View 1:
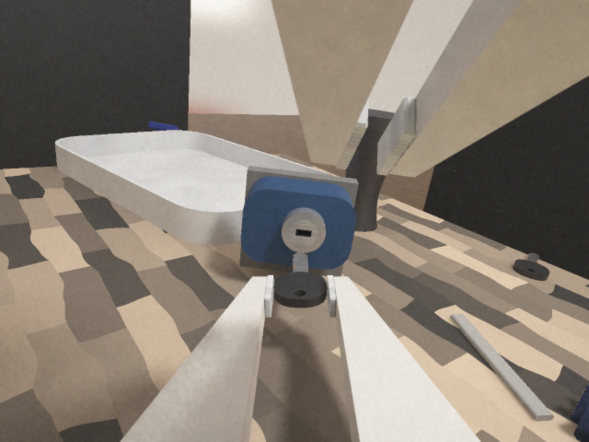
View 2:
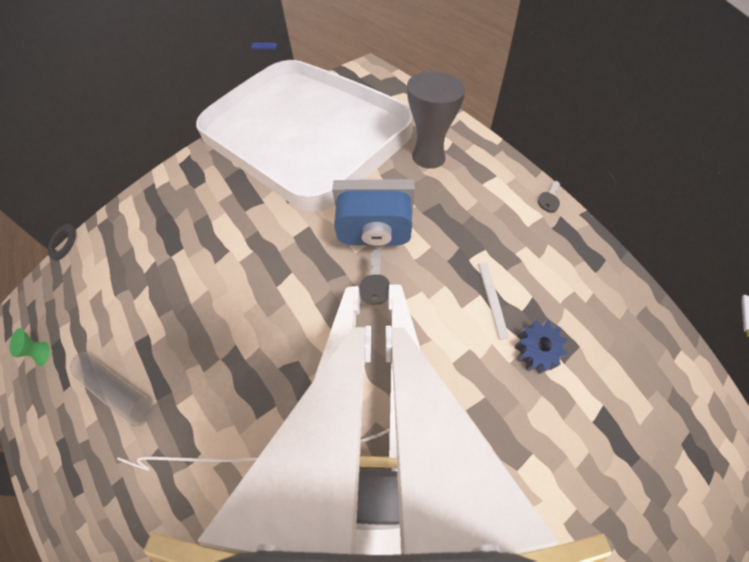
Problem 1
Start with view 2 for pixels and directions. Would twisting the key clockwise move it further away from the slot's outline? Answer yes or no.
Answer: No
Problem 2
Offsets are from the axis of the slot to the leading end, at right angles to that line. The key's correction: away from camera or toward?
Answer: Toward the camera.
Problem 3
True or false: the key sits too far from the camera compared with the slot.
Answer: True
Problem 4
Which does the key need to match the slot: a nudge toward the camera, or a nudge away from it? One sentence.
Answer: It needs a nudge toward the camera.
